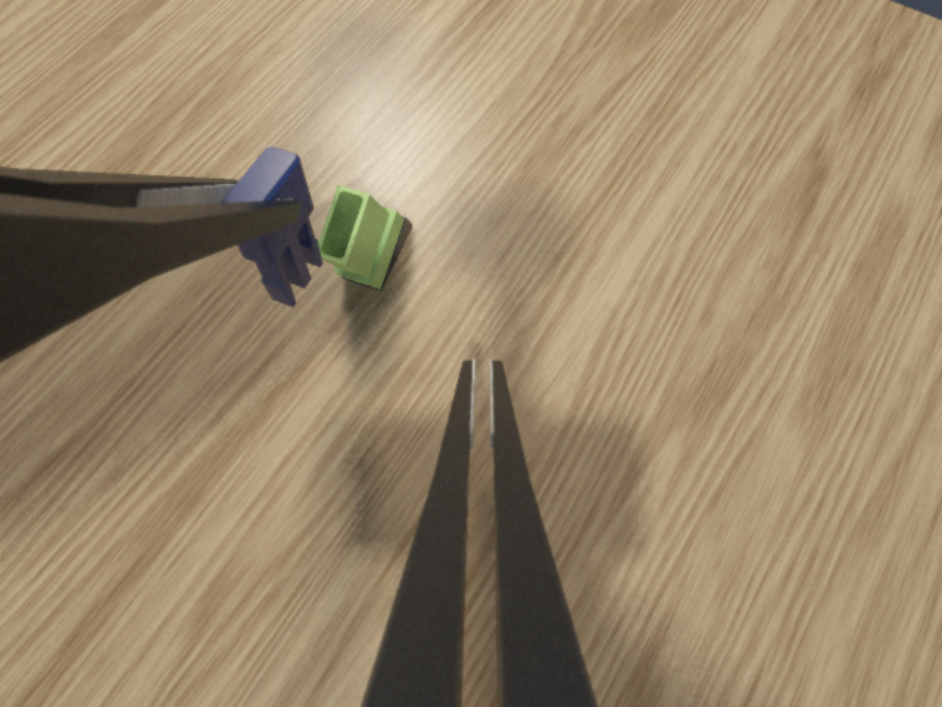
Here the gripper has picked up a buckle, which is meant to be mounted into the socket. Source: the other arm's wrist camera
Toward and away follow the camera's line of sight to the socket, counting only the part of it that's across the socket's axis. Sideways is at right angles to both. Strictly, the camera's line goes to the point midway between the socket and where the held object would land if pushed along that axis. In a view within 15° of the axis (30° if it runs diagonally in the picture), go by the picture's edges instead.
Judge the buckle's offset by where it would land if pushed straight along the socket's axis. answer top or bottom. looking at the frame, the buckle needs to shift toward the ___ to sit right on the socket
top

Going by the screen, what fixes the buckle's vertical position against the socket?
Bring it higher

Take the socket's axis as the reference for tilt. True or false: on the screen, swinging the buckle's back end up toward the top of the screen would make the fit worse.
True

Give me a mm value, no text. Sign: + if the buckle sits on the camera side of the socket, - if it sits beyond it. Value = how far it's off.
-0.9
